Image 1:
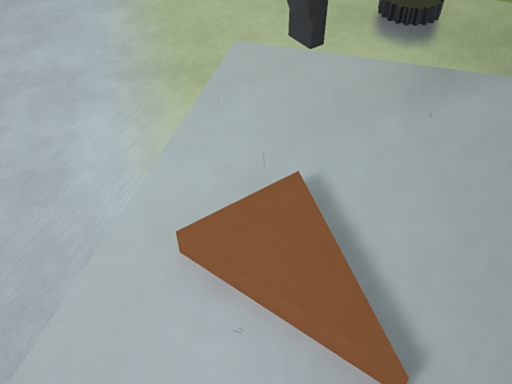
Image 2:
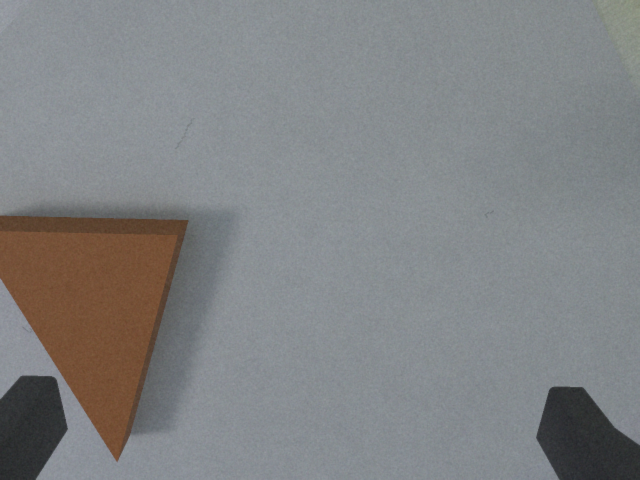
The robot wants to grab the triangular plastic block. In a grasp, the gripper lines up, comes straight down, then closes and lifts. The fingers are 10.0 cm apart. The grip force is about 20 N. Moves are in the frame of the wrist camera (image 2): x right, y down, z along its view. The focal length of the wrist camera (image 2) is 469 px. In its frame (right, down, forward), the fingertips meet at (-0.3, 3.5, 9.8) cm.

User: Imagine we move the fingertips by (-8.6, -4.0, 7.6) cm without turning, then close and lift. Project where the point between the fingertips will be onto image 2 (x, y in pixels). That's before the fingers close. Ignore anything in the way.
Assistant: (81, 226)

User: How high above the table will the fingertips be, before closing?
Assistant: 0.7 cm

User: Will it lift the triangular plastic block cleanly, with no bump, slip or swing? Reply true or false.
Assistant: true

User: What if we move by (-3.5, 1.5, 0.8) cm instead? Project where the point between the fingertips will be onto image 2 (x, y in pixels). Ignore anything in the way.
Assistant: (153, 462)

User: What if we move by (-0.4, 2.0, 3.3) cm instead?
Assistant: (294, 438)
